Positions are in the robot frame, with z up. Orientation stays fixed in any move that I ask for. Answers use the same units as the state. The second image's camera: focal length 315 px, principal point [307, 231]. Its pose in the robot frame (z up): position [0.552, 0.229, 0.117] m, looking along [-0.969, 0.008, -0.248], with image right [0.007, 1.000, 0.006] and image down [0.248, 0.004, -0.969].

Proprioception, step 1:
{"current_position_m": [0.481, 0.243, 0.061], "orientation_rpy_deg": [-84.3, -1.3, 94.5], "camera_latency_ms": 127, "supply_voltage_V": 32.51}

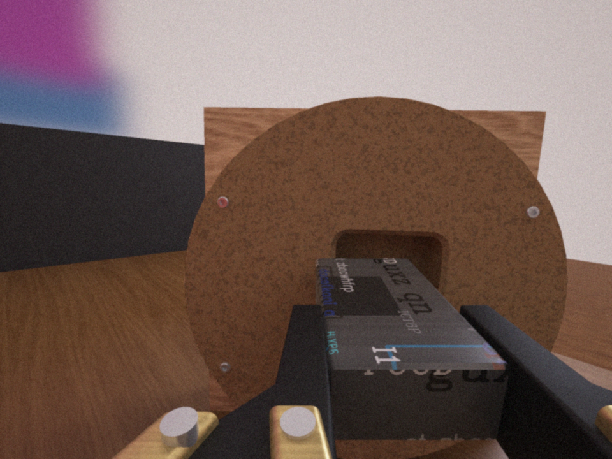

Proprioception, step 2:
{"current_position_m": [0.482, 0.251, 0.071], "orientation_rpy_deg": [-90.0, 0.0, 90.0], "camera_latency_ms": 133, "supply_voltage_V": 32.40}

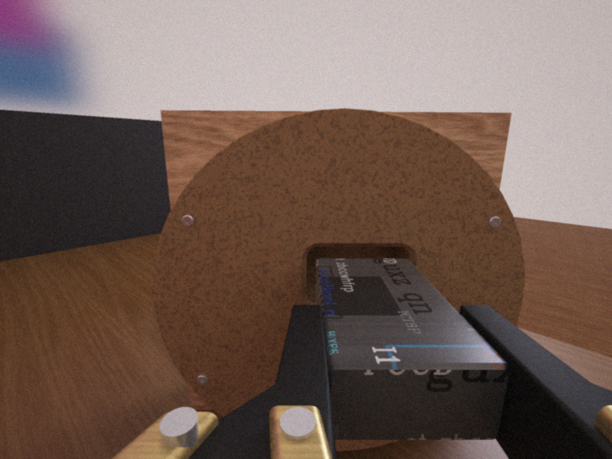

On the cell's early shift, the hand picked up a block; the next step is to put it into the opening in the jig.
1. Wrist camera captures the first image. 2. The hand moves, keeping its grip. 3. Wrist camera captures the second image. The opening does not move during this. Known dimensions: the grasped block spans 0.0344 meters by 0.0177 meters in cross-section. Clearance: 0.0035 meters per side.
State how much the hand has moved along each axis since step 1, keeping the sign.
[0.001, 0.008, 0.010]
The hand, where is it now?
[0.482, 0.251, 0.071]
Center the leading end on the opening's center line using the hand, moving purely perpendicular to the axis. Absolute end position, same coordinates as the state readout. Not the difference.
[0.482, 0.251, 0.069]
